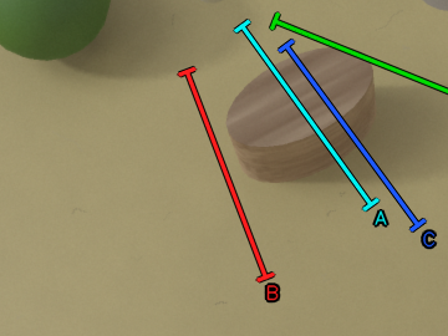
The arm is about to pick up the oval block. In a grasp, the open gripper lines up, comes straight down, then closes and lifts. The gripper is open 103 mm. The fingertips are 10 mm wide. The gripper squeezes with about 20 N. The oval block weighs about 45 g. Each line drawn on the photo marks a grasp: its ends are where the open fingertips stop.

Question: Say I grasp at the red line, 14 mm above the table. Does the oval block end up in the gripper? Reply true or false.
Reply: false
